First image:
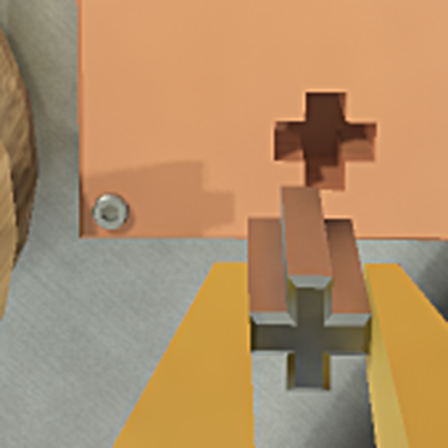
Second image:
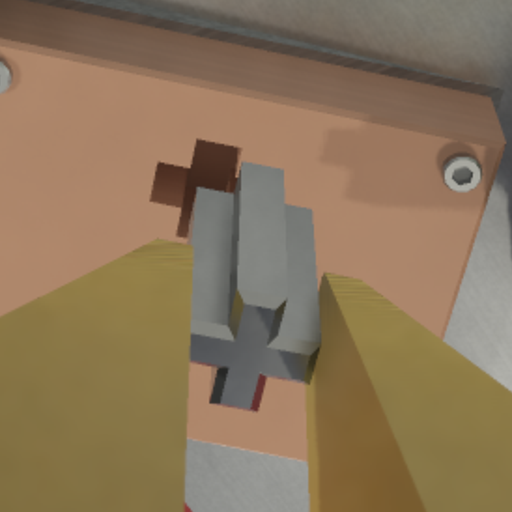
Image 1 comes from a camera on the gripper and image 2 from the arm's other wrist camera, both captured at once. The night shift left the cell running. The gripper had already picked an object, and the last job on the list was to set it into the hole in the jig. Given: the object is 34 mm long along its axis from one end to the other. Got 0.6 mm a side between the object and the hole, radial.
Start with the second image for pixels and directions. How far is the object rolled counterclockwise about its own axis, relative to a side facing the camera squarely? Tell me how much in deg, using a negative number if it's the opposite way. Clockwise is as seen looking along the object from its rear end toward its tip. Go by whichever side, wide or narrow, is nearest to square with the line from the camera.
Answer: -11
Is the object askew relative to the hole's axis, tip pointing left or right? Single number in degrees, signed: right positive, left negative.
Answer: -1
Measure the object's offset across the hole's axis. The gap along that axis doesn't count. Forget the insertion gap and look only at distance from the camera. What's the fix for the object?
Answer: Move it away from the camera.
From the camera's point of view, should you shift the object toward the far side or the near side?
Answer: The far side
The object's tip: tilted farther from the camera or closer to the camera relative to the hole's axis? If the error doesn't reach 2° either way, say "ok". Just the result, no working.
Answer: ok
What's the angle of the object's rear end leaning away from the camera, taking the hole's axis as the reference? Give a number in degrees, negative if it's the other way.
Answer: 0
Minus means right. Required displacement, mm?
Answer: 6.4 mm
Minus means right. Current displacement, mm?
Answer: -6.4 mm
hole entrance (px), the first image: (325,141)
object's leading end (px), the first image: (299,232)
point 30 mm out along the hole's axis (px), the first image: (342,207)
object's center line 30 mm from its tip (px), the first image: (308,322)
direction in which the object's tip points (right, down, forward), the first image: [0.03, -0.15, 0.99]
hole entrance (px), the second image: (208,192)
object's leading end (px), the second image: (250,212)
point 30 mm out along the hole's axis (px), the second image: (194,298)
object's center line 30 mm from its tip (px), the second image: (248,336)
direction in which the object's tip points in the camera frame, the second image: [0.02, -0.39, 0.92]
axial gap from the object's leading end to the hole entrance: 19.1 mm
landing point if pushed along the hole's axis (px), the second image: (254,151)
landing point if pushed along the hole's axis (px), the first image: (292,188)
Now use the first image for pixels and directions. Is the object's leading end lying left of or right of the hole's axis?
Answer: left
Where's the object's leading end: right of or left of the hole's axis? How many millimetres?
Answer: left, 7.1 mm
